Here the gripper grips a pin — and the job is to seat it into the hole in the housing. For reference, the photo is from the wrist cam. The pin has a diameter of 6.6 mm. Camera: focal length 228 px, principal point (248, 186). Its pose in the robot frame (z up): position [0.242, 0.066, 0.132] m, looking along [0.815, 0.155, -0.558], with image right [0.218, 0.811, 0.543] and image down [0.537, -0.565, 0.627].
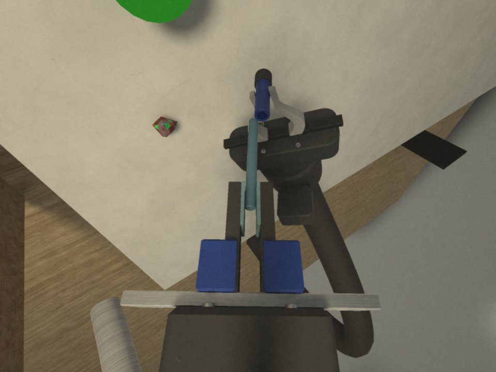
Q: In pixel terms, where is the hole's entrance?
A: (262, 115)
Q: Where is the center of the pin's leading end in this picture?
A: (253, 121)
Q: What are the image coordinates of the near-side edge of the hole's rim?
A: (262, 111)
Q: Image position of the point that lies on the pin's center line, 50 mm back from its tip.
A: (251, 179)
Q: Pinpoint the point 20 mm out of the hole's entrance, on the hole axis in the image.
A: (261, 136)
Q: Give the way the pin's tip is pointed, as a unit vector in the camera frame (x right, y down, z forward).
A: [0.04, -0.85, 0.52]
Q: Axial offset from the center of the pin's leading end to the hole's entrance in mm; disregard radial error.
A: 0.5 mm
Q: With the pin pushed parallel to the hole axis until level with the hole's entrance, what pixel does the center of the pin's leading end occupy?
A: (253, 120)
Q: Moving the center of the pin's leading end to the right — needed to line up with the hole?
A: yes
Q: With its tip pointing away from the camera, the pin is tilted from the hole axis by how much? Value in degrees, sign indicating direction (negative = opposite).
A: -1.0
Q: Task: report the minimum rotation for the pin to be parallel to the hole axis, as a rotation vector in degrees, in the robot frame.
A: [1, -1, -1]
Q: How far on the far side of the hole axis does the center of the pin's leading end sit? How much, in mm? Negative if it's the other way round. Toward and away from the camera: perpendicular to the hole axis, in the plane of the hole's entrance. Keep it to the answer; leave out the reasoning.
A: 4.7
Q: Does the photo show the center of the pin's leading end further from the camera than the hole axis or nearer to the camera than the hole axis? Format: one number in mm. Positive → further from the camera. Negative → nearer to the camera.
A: 4.7
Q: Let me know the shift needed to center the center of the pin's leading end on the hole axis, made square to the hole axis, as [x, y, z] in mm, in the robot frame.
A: [-3.3, 5.4, 4.1]
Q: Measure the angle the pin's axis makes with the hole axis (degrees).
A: 1.5°
